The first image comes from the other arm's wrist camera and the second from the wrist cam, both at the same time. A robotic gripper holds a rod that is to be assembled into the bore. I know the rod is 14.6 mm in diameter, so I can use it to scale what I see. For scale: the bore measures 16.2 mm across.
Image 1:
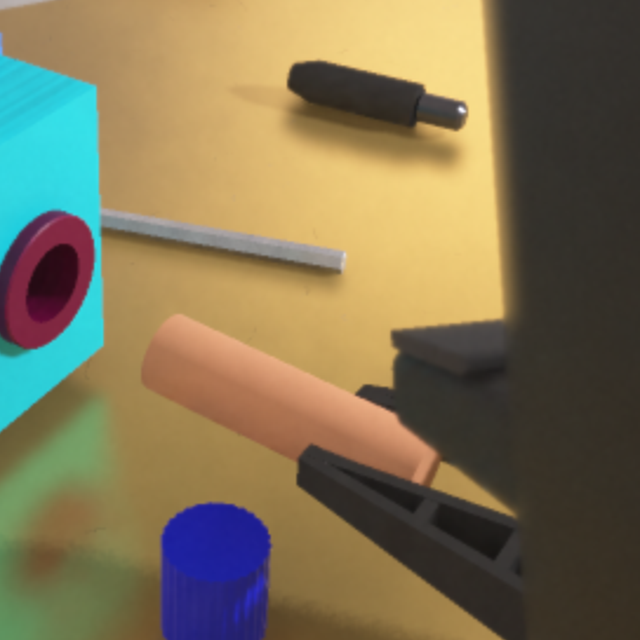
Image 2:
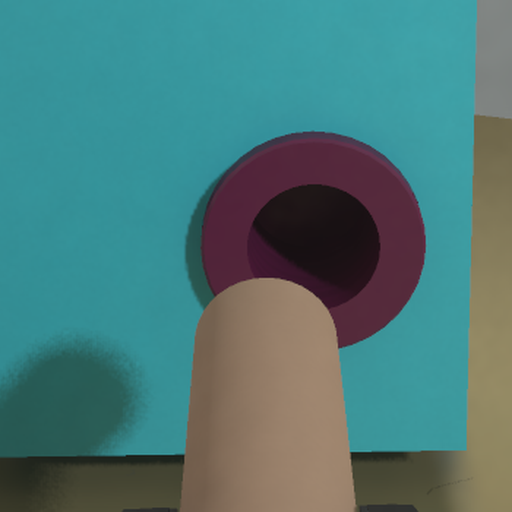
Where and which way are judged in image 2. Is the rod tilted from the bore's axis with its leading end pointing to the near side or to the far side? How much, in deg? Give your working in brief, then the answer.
If it were straight, the rod would be seen about 23° from end-on
It's seen about 27° from end-on
Its tail end leans 27 - 23 = 4° to the far side, so its leading end points to the near side
Answer: 4 degrees to the near side
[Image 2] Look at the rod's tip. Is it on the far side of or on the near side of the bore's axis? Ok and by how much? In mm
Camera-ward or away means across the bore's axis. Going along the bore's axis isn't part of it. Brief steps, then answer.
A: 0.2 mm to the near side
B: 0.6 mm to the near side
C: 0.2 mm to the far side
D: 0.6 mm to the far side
Image 2: leading end at (265, 343), bore at (313, 248)
Image 1: leading end at (164, 351), bore at (53, 283)
Let g be the gap along the axis, d the offset away from image 2's camera, and s the offset to the right in image 2
s ≈ -5.9 mm
In image 2 it looks 9.1 mm out along the axis: 0.33 g + 0.94 d + 0.04 s = 9.1
In image 1 it looks 23.1 mm out along the axis: 0.85 g + 0.37 d + 0.37 s = 23.1
Solving: g = 30.0 mm, d = -0.6 mm
Answer: B
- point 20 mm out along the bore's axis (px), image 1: (138, 318)
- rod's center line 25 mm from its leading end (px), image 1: (284, 409)
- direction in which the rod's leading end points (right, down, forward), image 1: [-0.84, -0.36, 0.41]
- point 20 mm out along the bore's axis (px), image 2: (319, 309)
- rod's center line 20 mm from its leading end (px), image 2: (267, 444)
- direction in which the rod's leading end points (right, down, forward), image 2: [-0.03, -0.30, 0.95]
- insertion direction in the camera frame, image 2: [-0.02, -0.24, 0.97]
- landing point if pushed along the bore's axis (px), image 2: (265, 245)
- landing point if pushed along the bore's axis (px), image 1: (33, 296)
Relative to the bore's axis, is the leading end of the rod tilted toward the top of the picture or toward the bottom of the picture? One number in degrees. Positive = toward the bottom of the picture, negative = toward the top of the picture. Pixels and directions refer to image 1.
-3
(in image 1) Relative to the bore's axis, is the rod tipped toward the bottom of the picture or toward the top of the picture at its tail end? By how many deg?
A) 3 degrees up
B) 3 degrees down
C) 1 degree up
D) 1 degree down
B
